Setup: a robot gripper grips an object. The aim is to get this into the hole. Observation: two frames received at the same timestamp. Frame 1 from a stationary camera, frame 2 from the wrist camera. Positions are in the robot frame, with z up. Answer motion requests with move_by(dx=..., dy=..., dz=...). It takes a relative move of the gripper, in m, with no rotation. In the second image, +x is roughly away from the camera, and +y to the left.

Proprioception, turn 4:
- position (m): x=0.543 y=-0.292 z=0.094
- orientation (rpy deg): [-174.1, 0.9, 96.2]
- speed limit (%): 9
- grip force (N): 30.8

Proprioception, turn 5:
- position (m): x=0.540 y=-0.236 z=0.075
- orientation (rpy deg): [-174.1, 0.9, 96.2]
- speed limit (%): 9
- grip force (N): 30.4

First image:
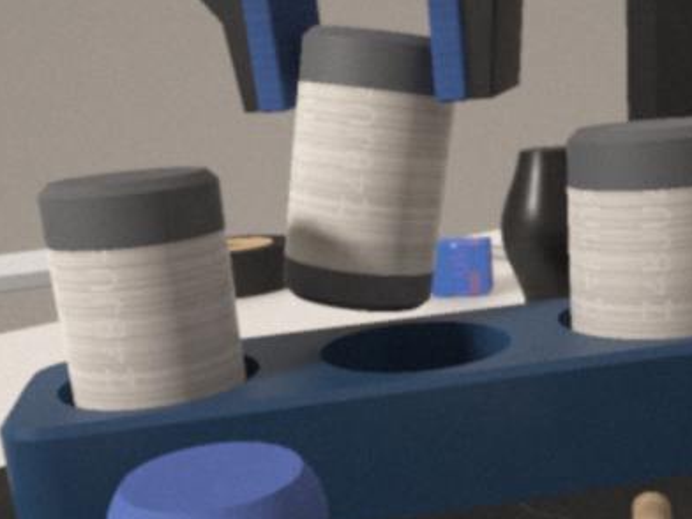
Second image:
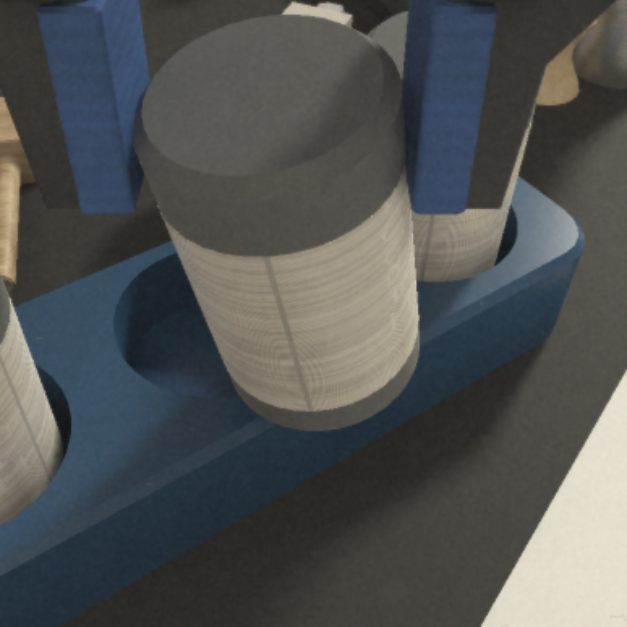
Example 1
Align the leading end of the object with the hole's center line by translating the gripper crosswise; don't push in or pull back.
move_by(dx=0.012, dy=0.021, dz=0.000)
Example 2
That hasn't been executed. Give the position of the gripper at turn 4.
x=0.543 y=-0.292 z=0.094
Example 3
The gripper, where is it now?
x=0.540 y=-0.236 z=0.075
